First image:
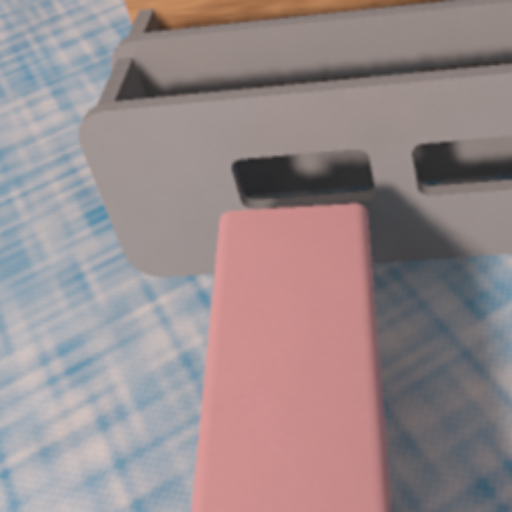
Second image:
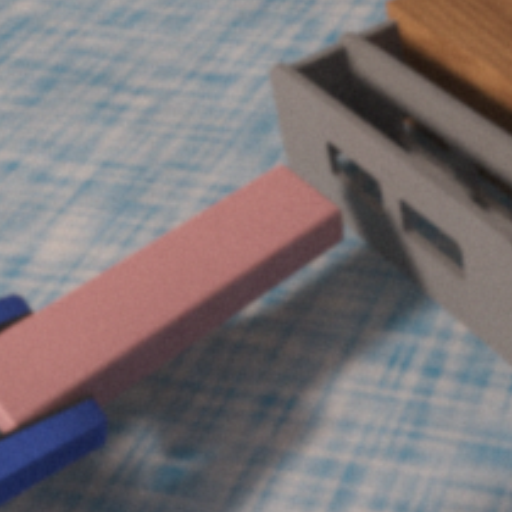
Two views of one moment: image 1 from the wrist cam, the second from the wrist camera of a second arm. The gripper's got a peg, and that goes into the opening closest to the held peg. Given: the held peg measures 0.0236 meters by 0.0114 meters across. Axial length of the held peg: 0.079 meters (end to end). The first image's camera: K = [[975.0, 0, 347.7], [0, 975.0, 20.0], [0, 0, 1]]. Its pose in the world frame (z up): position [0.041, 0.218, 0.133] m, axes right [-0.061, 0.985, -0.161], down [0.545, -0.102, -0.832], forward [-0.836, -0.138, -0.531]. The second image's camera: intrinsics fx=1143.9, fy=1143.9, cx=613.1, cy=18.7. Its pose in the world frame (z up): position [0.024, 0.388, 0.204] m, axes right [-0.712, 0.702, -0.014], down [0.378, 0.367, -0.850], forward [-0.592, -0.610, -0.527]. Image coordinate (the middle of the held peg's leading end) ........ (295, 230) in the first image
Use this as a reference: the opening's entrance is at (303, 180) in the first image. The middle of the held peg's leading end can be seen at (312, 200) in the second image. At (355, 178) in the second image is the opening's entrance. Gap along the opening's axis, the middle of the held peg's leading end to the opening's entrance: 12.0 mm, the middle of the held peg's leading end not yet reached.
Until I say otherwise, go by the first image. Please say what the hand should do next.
Tilt the peg's back end 6° to the left, pivoting on its tip. Turn it 7° anticlockwise, as seen from its back end. Then slide it straight in.
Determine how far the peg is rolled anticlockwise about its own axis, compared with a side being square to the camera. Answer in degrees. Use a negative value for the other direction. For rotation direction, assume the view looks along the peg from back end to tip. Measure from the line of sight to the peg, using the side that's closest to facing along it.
4
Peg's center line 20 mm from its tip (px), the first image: (294, 330)
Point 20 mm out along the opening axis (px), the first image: (291, 267)
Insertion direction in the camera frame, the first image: [0.06, -0.55, 0.84]
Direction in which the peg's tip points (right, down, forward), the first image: [-0.04, -0.54, 0.84]
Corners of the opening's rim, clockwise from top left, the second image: (325, 138), (380, 181), (386, 219), (331, 175)
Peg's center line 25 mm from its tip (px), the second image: (224, 258)
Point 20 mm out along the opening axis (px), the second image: (284, 217)
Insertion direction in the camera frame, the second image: [0.71, -0.38, 0.59]
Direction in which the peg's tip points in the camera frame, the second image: [0.64, -0.42, 0.65]
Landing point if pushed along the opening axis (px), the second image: (354, 178)
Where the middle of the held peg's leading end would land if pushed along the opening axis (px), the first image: (302, 180)
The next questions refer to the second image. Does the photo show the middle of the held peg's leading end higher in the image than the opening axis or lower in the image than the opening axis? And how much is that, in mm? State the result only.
Higher, 0.1 mm
